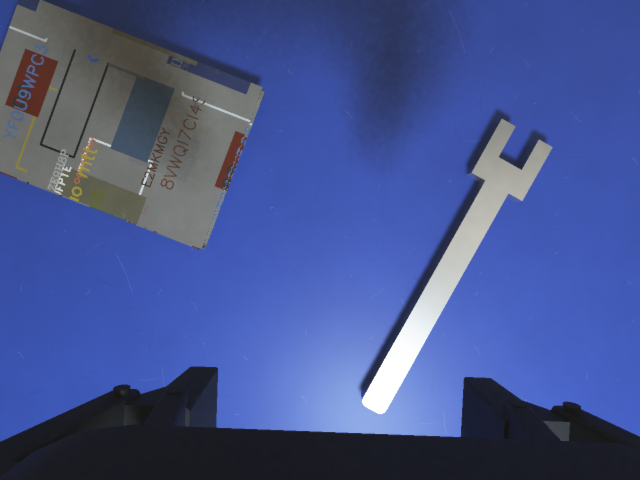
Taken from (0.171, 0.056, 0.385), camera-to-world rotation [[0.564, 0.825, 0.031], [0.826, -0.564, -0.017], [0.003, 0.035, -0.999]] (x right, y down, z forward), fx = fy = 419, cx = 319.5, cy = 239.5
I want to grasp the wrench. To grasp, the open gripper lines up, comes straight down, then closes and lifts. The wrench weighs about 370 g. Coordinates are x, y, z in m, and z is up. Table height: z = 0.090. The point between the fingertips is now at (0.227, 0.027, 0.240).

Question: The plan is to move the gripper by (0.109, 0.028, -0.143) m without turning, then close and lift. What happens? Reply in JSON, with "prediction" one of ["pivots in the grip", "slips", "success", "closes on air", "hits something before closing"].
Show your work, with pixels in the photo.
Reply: Open fingertips: (389, 418) and (512, 423)
Their height above the table: 0.007 m
Way in: a finger hits the wrench at (376, 404).
Answer: {"prediction": "hits something before closing"}

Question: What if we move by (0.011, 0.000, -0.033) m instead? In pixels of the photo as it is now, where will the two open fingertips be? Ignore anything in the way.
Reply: (250, 388) and (450, 396)

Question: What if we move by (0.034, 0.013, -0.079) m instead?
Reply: (307, 376) and (466, 382)
